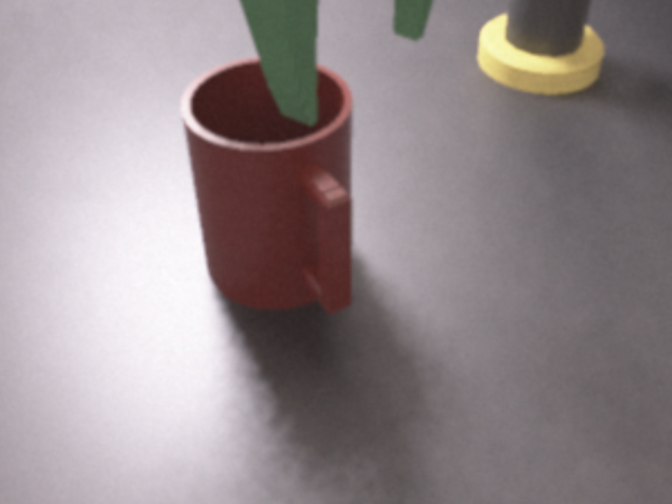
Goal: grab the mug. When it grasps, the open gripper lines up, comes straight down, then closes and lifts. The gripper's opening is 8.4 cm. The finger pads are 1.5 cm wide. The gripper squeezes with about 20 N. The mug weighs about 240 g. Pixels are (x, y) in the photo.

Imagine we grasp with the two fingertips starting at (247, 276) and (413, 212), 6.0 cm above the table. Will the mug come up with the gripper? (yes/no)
yes
